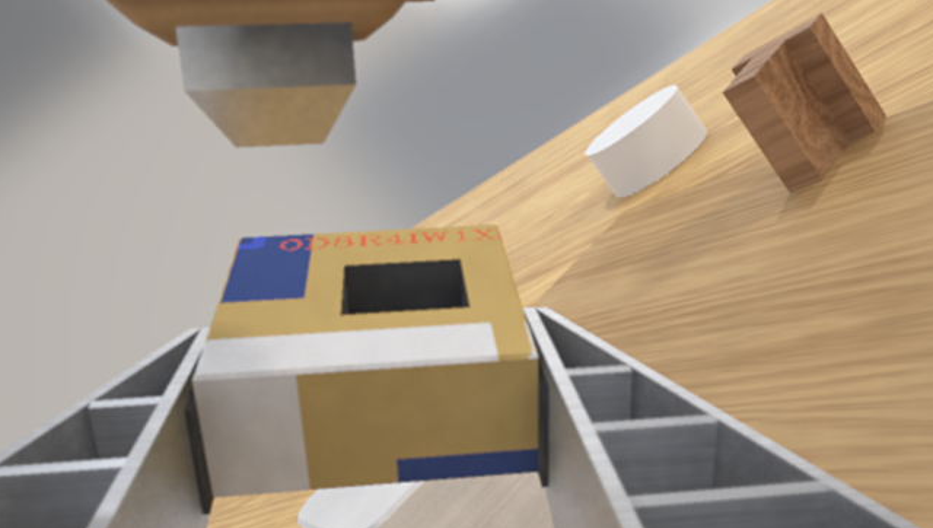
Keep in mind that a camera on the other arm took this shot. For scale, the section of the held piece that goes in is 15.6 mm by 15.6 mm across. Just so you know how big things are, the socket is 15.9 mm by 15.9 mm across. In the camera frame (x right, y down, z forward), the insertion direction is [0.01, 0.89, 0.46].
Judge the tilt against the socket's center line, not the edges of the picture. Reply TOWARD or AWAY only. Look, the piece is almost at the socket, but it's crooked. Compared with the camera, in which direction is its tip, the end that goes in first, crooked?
TOWARD
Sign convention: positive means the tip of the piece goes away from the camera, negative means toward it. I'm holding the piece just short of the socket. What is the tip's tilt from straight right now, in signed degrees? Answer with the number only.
-9.0
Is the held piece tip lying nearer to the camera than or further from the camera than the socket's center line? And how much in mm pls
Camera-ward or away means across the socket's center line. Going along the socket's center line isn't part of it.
Nearer, 17 mm
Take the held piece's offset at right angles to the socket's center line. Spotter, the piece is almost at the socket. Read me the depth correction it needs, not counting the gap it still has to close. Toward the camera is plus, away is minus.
-17 mm
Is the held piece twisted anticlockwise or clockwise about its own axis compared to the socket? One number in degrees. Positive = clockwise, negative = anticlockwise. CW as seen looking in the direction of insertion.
-1.9
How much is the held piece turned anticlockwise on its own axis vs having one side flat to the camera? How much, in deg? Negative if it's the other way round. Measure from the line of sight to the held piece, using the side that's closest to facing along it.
-4.2
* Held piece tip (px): [282, 140]
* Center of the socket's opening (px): [404, 285]
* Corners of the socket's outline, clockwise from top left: [343, 265], [460, 258], [470, 307], [340, 315]
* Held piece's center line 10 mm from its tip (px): [272, 37]
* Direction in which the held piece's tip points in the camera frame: [0.03, 0.95, 0.32]
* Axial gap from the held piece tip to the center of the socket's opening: 24 mm
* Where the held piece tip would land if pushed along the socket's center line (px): [307, 353]
